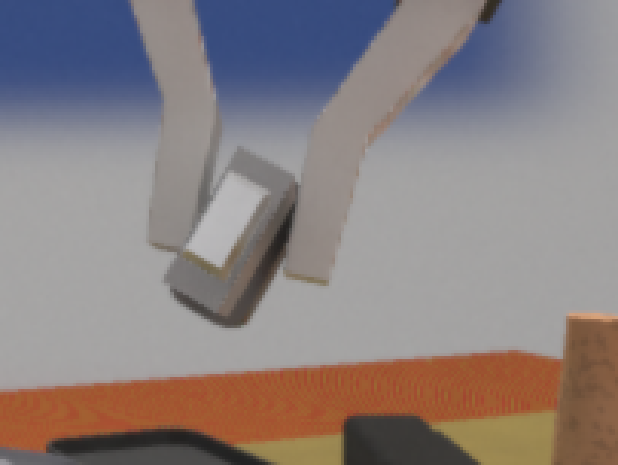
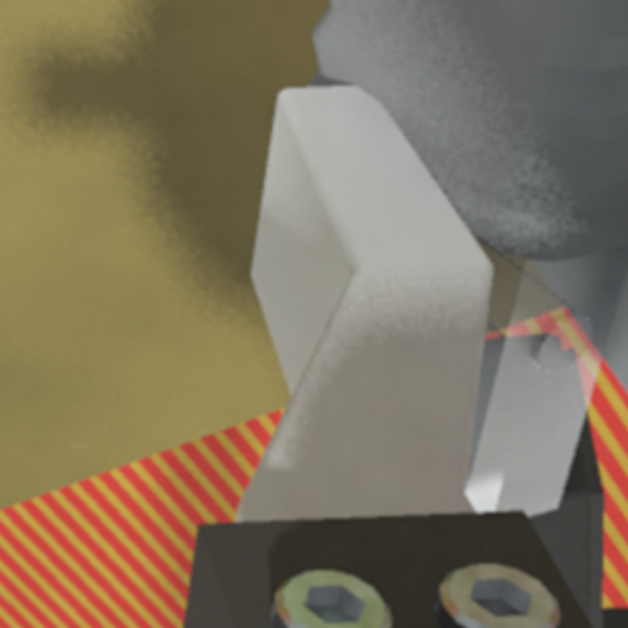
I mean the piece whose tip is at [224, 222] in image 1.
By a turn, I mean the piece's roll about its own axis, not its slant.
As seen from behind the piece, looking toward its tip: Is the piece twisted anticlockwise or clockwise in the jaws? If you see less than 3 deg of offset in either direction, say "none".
Anticlockwise
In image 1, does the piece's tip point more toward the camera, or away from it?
Toward
